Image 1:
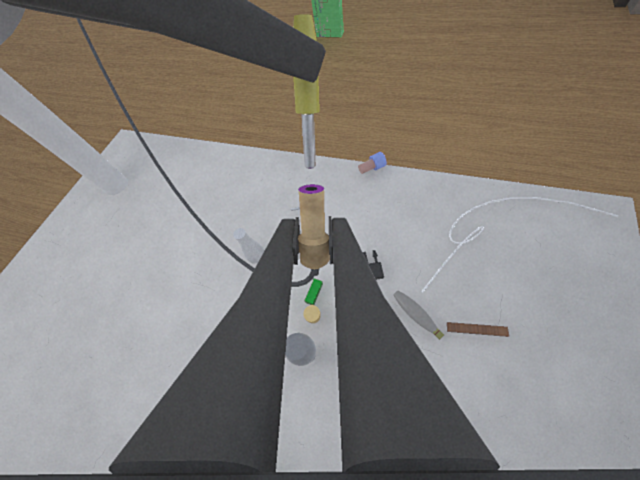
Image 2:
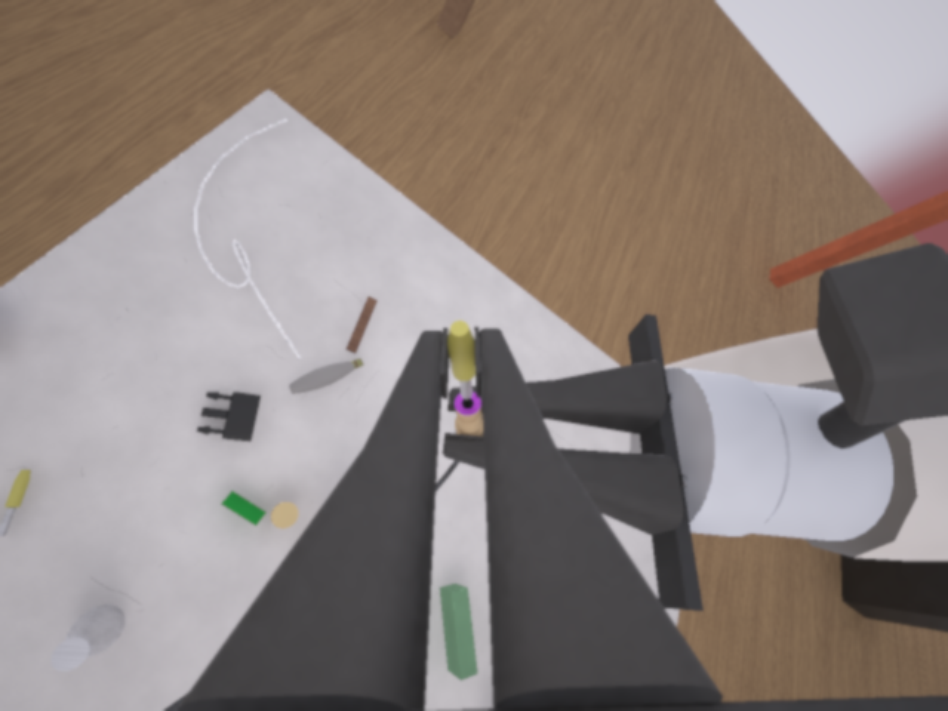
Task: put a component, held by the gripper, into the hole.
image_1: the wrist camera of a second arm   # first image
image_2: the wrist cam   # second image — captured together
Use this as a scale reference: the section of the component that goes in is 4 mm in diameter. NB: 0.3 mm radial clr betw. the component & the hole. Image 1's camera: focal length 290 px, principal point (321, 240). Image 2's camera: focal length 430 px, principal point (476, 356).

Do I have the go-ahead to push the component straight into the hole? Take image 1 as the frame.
Yes. It's lined up and straight, so push it straight in.

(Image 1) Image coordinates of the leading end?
(310, 167)

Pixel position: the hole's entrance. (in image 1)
(311, 188)

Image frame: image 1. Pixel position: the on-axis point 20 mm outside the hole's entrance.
(308, 131)

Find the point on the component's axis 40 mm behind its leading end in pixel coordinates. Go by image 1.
(303, 26)

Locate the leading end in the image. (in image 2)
(466, 394)

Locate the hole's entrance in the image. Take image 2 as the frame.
(467, 403)

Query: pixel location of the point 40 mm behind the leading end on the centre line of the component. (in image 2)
(460, 333)

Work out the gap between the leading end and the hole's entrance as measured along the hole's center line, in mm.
8 mm

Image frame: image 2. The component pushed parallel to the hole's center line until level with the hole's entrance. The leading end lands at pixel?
(467, 403)

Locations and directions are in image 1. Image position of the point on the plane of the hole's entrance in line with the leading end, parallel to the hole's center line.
(311, 188)
